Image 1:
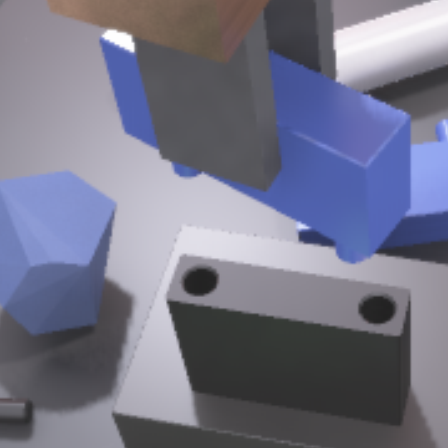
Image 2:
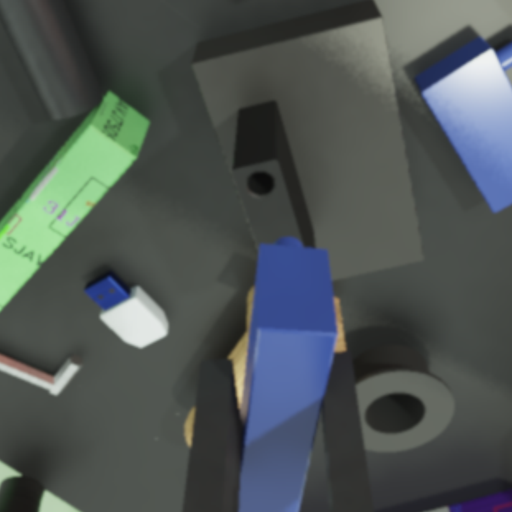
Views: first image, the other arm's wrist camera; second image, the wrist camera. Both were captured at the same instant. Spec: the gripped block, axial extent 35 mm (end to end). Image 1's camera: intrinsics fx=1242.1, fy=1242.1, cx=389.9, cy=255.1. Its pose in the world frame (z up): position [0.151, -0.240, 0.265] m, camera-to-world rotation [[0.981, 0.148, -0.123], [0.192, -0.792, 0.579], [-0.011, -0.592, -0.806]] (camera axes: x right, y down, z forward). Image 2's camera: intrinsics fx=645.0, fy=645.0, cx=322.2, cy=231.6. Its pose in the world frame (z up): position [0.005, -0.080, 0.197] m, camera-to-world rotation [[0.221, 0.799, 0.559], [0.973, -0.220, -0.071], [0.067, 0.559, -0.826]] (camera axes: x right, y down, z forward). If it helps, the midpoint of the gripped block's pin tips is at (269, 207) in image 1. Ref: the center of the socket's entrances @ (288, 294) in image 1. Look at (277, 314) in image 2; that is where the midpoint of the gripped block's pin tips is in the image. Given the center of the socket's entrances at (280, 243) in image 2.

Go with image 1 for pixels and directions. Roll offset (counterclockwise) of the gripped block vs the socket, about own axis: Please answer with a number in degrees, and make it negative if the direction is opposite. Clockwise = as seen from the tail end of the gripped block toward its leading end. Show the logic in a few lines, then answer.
Across its leading end, its midline runs from (177, 160) to (367, 258)
Matched to the socket, that would run from (157, 191) to (384, 224)
So it's rolled about 22° clockwise
Answer: -22
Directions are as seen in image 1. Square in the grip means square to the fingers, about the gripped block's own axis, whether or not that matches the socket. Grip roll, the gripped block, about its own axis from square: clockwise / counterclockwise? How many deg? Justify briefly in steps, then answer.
Across its leading end, its midline runs from (177, 160) to (367, 258)
Square in the fingers, that would run from (165, 174) to (378, 242)
So it's rolled about 10° clockwise
Answer: Clockwise, 10 deg
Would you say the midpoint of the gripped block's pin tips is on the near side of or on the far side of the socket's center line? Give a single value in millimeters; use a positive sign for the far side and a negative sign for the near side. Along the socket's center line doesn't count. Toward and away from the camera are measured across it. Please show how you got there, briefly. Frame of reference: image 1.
Image 1: leading end at (269, 207), socket at (288, 294)
Image 2: leading end at (277, 314), socket at (280, 243)
Let g be the gap along the axis, d the offset away from image 1's camera, and s the offset to the right in image 1
s ≈ -1.2 mm
In image 1 it looks 16.2 mm out along the axis: 0.57 g + 0.82 d = 16.2
In image 2 it looks 15.9 mm out along the axis: 0.57 g - 0.46 d + 0.67 s = 15.9
Solving: g = 29.0 mm, d = -0.4 mm
Answer: -0.4
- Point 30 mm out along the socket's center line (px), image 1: (275, 201)
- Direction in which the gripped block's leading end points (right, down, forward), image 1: [0.01, 0.59, 0.81]
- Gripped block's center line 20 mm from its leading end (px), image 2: (278, 380)
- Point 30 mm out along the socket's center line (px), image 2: (281, 320)
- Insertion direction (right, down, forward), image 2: [-0.07, -0.56, 0.83]
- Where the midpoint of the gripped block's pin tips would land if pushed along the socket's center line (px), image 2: (276, 241)
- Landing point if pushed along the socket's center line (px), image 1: (282, 296)
